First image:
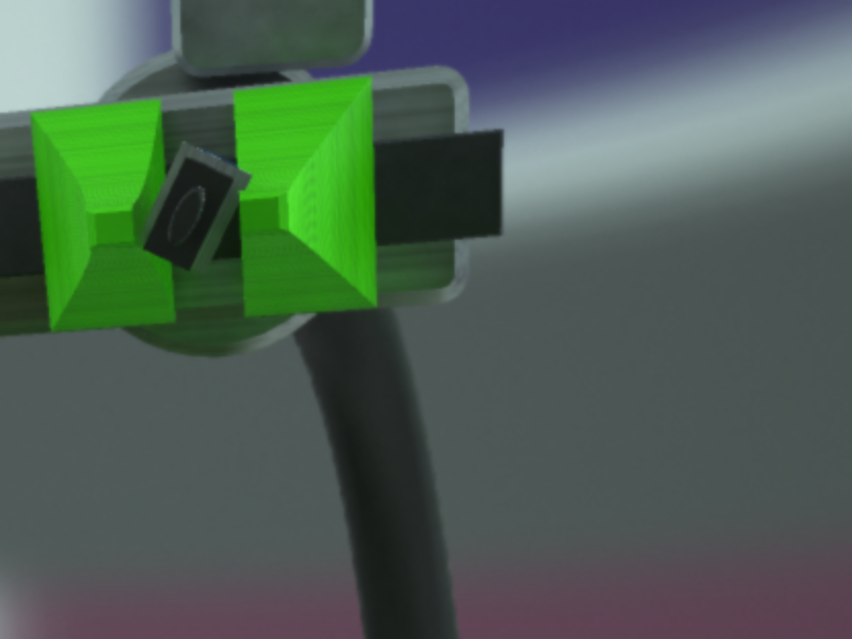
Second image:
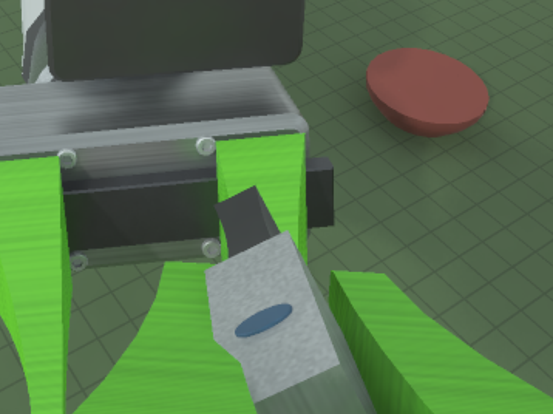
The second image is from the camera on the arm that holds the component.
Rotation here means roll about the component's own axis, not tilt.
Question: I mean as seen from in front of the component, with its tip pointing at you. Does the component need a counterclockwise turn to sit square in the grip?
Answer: yes
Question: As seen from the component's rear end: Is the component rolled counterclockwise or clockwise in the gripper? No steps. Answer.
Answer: counterclockwise
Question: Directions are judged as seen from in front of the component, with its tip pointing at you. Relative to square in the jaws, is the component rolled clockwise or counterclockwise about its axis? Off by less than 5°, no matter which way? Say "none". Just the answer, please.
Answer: clockwise
